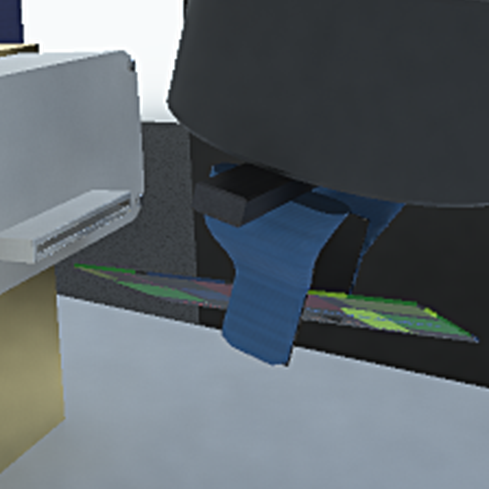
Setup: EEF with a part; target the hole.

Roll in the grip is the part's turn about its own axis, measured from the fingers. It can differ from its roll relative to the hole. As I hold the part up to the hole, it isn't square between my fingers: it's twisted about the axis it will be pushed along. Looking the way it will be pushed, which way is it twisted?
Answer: Clockwise

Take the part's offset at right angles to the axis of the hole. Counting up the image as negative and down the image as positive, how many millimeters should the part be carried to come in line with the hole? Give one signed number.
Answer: -15.3 mm

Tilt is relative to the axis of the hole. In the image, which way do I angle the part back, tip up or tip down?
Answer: Tip down

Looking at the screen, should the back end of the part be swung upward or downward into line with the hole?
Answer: upward

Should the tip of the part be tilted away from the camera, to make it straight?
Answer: No

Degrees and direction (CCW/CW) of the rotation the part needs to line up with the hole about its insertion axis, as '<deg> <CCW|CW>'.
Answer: 26 CCW

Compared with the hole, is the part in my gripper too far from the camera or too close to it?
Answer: It's too far from the camera.

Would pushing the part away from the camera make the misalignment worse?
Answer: Yes

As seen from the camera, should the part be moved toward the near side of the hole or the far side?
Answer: near
